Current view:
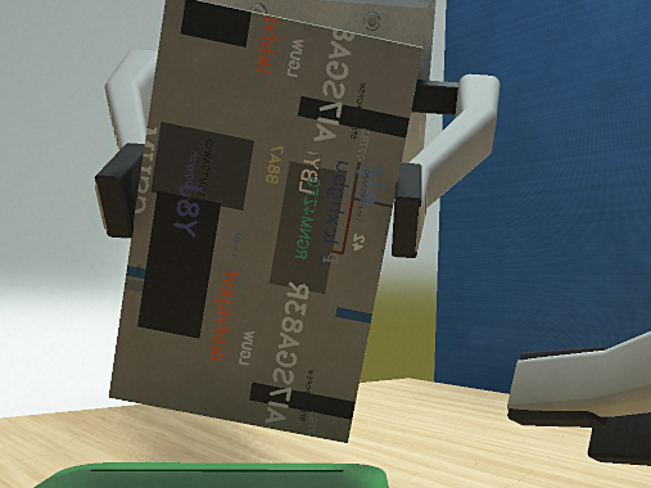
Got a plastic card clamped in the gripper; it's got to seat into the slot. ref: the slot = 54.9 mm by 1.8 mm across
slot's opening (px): [219, 470]
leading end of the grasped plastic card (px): [229, 420]
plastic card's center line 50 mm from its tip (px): [266, 195]
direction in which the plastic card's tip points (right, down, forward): [-0.19, 0.97, 0.13]
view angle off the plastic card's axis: 77 degrees
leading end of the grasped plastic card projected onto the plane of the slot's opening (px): [229, 467]
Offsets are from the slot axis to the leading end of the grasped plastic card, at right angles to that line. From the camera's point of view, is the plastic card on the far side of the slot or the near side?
The far side
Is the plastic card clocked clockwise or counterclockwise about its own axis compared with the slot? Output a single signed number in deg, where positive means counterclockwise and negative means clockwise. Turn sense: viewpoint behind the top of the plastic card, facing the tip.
-4
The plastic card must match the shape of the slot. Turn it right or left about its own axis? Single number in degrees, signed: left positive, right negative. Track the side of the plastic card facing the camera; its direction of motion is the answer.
-4
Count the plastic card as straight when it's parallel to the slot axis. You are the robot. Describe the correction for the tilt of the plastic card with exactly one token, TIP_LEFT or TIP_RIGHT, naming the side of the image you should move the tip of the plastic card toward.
TIP_RIGHT
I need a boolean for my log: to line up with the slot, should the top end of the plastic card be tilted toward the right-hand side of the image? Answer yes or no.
no
